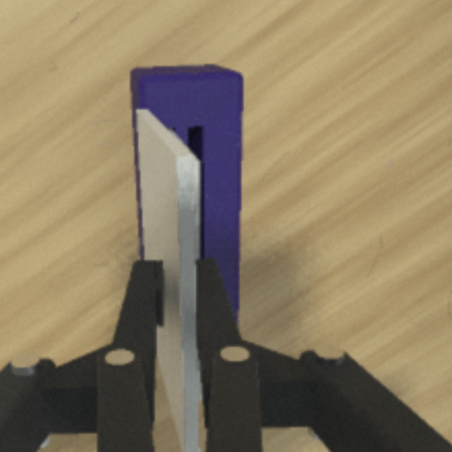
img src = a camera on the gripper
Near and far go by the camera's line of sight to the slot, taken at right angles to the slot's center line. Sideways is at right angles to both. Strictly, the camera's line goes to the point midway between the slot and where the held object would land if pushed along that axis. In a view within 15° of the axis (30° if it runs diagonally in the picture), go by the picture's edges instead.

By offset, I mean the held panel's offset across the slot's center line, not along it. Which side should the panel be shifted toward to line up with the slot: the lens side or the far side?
the far side
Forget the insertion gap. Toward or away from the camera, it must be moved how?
Away from the camera
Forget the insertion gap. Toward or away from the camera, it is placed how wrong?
Too much toward the camera
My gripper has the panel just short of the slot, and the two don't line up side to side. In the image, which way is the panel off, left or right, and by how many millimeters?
Left, 13 mm
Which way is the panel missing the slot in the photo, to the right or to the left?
It's missing it to the left.
